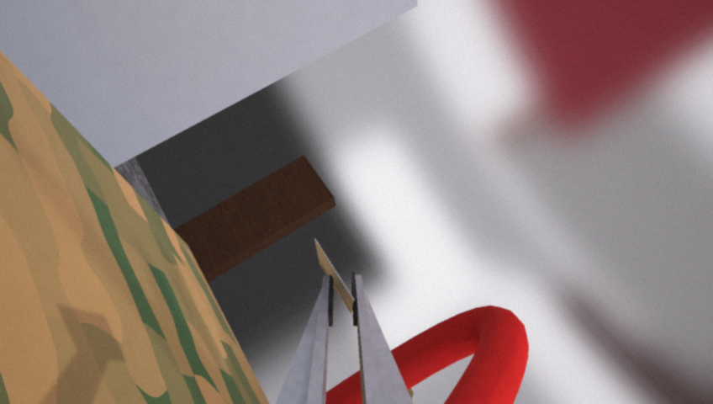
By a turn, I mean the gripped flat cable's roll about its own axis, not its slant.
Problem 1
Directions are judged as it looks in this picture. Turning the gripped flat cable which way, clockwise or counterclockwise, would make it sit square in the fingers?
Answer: clockwise
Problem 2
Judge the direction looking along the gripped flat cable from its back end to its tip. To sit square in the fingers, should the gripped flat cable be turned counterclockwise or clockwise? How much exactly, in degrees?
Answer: clockwise, 32 degrees
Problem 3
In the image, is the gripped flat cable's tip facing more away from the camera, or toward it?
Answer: away
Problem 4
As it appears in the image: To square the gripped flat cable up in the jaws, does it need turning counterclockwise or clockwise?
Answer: clockwise
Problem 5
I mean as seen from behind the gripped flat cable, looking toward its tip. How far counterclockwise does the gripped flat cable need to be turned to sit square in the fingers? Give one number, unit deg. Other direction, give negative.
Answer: -32
